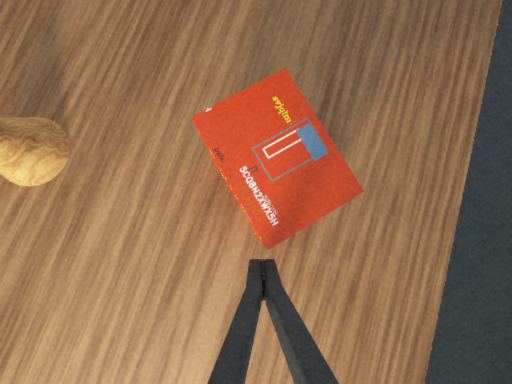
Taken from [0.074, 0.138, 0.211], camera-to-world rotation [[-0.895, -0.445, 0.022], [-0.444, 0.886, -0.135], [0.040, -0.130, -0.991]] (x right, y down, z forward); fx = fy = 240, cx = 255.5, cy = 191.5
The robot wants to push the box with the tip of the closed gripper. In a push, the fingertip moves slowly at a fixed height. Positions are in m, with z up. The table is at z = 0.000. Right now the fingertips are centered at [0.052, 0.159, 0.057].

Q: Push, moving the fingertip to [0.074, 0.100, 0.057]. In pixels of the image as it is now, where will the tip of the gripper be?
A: [271, 172]

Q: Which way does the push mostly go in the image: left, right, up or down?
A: up

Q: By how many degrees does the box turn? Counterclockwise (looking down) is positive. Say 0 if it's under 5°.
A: 0
